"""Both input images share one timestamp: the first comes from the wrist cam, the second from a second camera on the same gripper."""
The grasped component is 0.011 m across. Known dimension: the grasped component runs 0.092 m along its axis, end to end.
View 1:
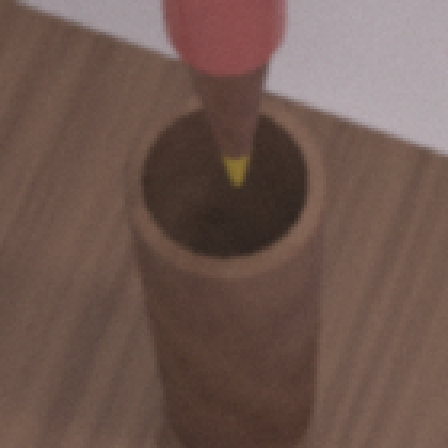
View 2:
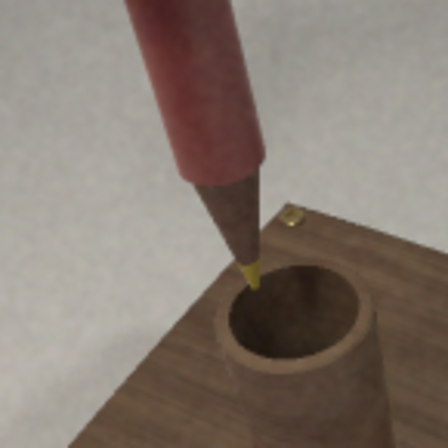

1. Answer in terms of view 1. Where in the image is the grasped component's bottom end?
(237, 180)

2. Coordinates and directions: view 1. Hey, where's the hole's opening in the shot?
(225, 181)

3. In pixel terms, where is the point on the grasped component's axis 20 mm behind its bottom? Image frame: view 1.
(227, 40)

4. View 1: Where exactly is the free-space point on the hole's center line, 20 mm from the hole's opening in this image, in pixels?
(216, 52)

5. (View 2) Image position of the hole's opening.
(293, 310)

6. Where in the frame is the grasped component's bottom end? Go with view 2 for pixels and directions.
(255, 286)

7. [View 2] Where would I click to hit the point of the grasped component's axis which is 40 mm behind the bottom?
(188, 37)

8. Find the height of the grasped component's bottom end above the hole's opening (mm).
6 mm

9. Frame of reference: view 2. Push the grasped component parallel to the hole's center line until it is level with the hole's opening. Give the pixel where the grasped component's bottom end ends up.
(263, 316)

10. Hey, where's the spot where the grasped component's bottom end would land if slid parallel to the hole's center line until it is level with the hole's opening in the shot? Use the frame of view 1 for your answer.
(239, 214)

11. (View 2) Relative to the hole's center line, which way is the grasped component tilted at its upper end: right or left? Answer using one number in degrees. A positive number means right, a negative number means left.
1

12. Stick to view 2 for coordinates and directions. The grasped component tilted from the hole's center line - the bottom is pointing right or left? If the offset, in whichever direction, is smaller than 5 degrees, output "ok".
ok

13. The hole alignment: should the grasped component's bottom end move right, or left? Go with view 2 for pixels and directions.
right

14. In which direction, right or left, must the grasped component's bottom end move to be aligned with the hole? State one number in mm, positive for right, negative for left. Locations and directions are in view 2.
4

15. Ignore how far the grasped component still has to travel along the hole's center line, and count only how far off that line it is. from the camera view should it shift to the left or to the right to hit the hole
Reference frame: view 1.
to the left

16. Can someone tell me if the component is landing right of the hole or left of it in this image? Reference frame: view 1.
It's landing right of it.
